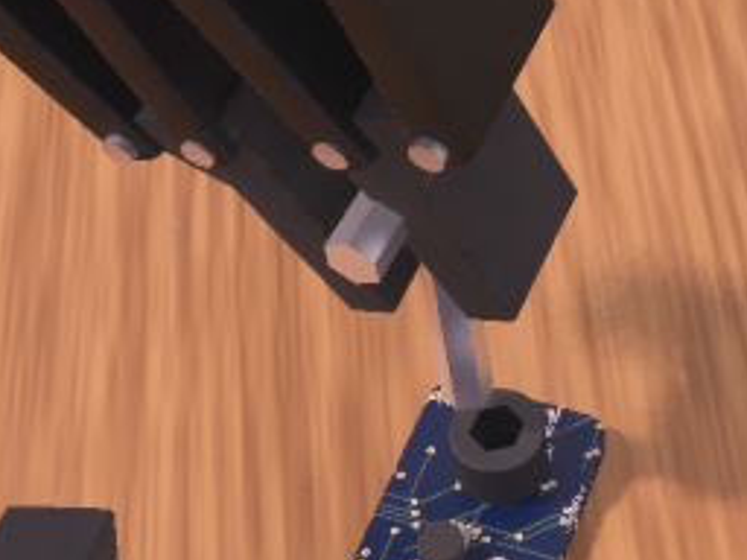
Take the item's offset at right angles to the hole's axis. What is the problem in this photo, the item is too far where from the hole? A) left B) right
A

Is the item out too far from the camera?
Yes

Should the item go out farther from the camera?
No
